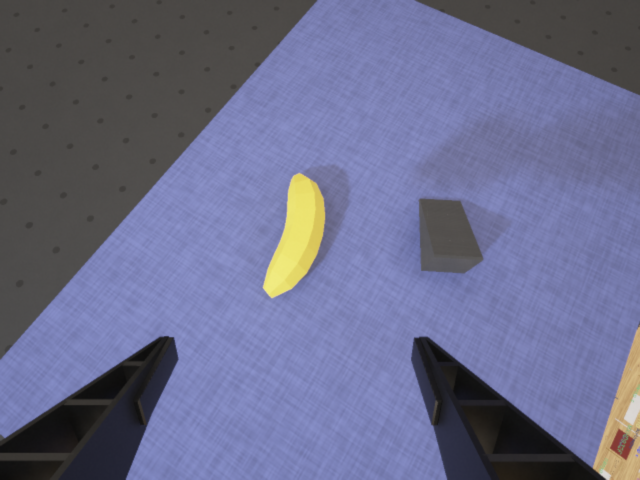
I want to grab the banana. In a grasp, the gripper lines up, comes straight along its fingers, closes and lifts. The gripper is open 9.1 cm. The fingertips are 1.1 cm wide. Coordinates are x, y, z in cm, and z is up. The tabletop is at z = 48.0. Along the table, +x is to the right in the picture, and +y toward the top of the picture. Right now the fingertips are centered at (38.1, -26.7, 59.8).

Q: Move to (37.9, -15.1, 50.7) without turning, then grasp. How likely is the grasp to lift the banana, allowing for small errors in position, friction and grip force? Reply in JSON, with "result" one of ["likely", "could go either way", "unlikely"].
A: {"result": "could go either way"}
